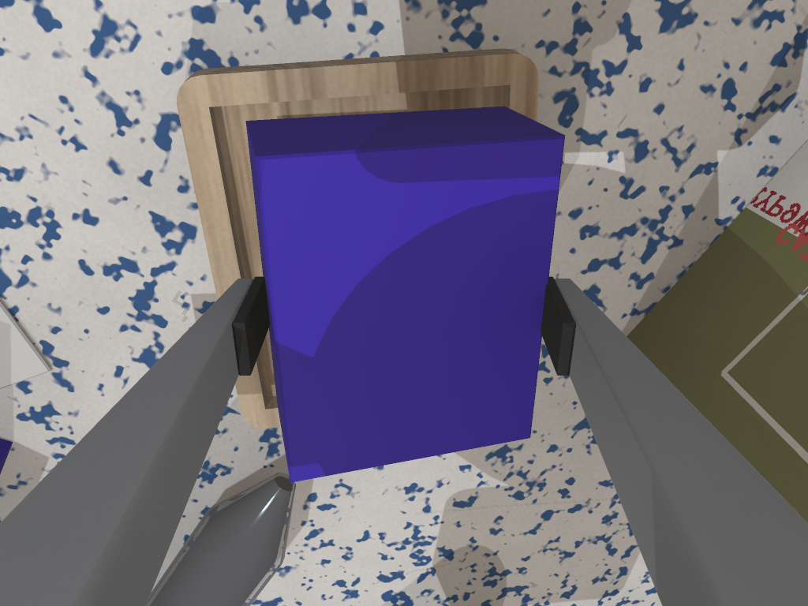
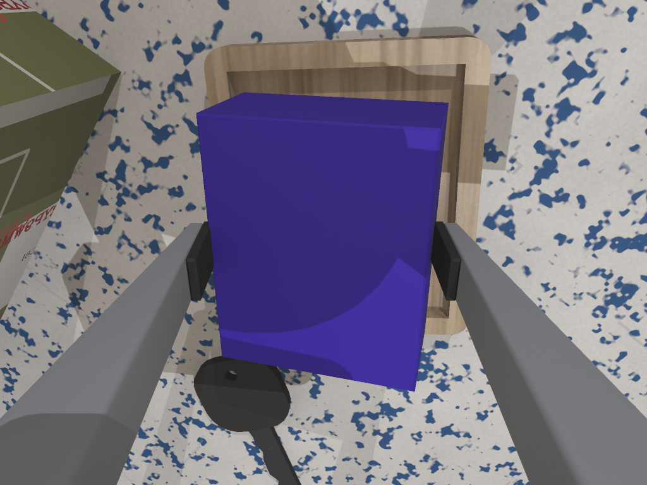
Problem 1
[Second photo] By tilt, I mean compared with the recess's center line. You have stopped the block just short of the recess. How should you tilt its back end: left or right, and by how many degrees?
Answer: Right, 8°
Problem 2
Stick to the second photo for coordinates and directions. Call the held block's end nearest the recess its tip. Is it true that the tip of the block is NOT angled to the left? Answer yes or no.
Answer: yes
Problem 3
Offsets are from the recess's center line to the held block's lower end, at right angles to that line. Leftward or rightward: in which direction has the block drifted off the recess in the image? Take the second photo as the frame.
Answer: Leftward
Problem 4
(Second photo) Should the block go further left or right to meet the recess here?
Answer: right
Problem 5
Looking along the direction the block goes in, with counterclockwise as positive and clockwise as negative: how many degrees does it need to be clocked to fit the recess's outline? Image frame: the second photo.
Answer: 3°
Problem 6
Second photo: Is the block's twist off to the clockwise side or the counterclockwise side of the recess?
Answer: clockwise
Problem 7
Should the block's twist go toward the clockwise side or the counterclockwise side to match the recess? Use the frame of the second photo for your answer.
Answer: counterclockwise
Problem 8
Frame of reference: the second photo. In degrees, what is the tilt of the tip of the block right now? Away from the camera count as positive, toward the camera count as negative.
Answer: -2°
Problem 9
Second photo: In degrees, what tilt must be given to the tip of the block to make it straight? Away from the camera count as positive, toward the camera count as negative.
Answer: +2°
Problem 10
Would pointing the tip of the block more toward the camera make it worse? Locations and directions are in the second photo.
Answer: Yes
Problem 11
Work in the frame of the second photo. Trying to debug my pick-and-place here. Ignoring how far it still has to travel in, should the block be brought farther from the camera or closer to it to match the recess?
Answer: Closer
